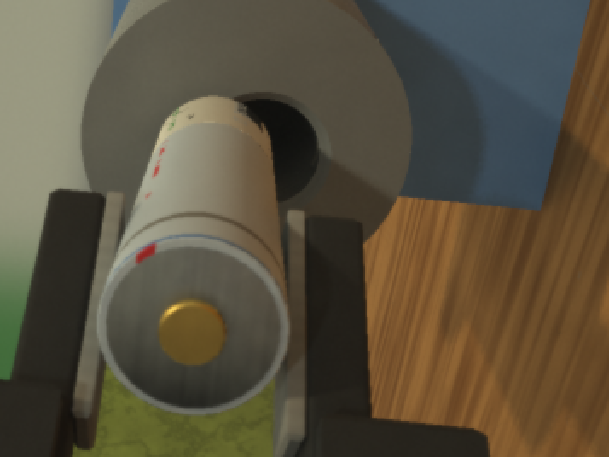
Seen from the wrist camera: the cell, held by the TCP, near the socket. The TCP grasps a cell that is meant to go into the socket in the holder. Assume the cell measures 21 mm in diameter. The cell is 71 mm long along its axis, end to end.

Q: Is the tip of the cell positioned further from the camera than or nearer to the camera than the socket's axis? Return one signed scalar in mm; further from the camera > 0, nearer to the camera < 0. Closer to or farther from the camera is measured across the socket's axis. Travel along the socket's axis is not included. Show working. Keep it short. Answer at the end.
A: Tip at (213, 151), socket at (262, 157)
Gap along the axis ≈ 2.2 mm
Pushed straight in, it lands at (213, 147)
Its miss has a component of 11.3 px nearer to the camera
Scale that way ≈ 5.01 px/mm
Offset = 11.3 / 5.01 = 2.3 mm
Answer: -2.3
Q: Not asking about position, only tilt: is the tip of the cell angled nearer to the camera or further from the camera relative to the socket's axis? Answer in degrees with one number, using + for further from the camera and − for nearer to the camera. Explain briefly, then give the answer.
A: If it were straight, the cell would be seen about 22° from end-on
It's seen about 16° from end-on
Its tail end leans 22 - 16 = 6° nearer to the camera, so its tip points further from the camera
Answer: 6
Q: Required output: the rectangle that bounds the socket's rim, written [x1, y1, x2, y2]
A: [204, 102, 320, 209]
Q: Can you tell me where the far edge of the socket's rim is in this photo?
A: (263, 209)
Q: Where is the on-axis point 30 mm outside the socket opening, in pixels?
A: (269, 231)
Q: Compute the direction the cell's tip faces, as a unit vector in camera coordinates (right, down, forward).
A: [0.07, -0.21, 0.98]
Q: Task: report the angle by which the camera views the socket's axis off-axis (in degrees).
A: 22
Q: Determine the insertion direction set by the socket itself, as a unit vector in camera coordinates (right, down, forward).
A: [0.04, -0.31, 0.95]
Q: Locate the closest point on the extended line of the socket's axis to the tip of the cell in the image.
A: (262, 161)
